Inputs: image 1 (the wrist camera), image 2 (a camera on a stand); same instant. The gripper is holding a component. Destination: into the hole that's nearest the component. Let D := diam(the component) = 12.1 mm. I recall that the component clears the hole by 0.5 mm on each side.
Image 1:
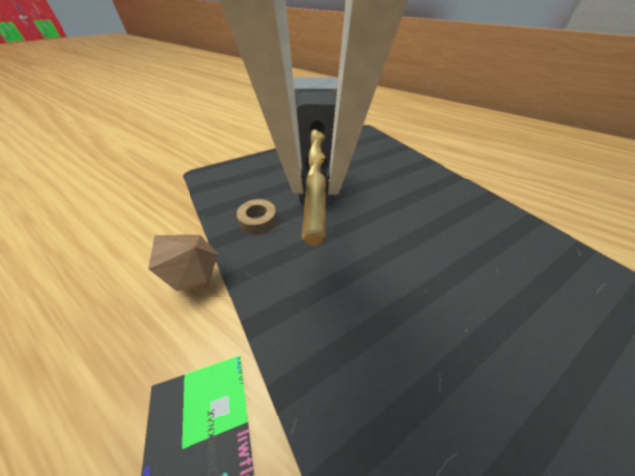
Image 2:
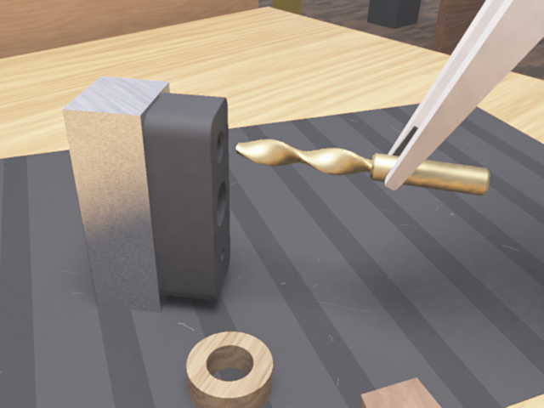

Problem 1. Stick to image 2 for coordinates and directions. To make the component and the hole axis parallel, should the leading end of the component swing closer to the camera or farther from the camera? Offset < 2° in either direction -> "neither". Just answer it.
closer
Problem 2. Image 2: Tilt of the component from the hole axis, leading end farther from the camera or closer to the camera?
farther
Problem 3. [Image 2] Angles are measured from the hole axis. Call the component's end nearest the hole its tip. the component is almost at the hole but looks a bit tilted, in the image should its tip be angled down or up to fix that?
its tip should be angled down.
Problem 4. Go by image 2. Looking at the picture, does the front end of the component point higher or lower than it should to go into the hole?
higher
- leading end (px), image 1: (318, 134)
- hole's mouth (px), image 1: (317, 129)
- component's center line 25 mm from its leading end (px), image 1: (317, 150)
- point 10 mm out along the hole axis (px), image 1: (317, 135)
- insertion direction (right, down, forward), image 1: [-0.05, -0.74, 0.67]
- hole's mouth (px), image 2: (220, 147)
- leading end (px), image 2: (239, 148)
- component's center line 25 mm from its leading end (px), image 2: (292, 155)
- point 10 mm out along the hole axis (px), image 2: (241, 148)
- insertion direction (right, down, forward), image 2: [-0.99, -0.10, 0.10]
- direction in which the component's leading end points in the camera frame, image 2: [-0.98, -0.15, 0.15]
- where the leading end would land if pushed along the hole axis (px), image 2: (220, 146)
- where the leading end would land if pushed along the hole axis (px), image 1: (317, 129)
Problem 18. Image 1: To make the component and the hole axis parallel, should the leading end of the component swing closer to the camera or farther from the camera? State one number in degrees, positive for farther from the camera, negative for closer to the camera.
0.7
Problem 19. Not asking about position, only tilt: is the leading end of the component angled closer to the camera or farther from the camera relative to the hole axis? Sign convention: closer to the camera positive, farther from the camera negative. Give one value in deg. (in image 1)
0.7
